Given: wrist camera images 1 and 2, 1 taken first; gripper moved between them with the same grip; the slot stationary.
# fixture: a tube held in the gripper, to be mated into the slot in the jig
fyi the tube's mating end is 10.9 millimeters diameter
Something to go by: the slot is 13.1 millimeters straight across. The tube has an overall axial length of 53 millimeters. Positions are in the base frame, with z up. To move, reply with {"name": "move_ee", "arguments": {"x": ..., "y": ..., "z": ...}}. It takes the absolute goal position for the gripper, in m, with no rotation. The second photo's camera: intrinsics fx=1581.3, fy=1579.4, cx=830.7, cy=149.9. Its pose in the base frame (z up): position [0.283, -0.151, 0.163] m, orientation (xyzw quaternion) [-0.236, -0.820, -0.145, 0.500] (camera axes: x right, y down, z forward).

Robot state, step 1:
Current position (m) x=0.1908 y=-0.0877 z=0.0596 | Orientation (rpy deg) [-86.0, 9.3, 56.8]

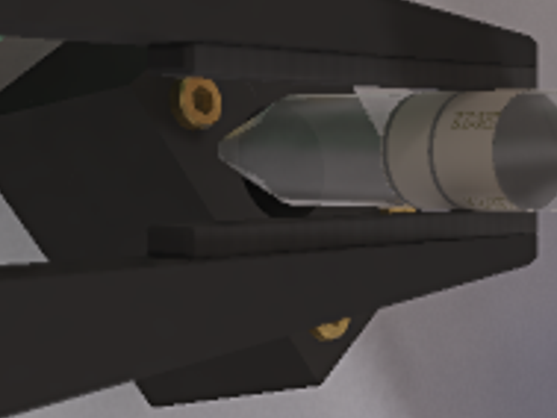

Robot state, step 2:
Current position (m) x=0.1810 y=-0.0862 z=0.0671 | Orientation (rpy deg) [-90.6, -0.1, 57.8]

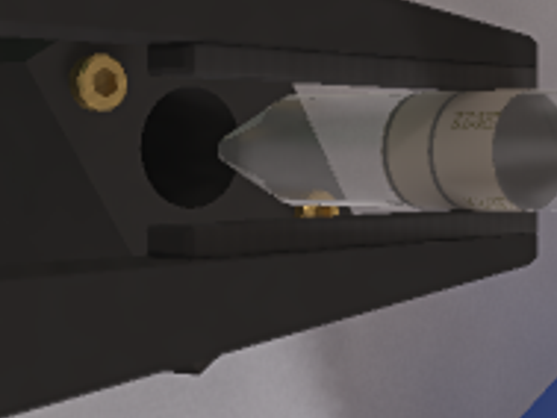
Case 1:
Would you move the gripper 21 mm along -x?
{"name": "move_ee", "arguments": {"x": 0.1600, "y": -0.0862, "z": 0.0671}}
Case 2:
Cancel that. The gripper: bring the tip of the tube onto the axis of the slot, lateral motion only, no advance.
{"name": "move_ee", "arguments": {"x": 0.1772, "y": -0.0841, "z": 0.0671}}
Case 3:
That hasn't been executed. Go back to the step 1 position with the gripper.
{"name": "move_ee", "arguments": {"x": 0.1908, "y": -0.0877, "z": 0.0596}}
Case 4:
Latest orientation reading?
[-90.6, -0.1, 57.8]
